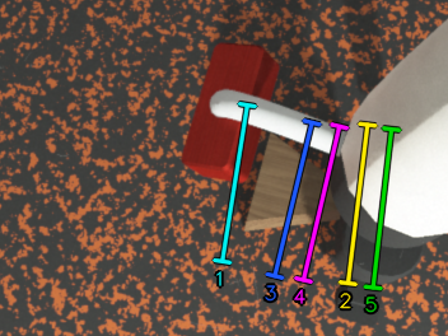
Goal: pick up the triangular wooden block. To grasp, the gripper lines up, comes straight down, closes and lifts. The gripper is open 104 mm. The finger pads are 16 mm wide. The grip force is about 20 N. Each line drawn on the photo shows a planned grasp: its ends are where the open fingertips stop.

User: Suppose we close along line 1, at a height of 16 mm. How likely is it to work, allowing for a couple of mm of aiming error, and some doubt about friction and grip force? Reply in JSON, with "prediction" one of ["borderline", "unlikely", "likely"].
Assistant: {"prediction": "unlikely"}
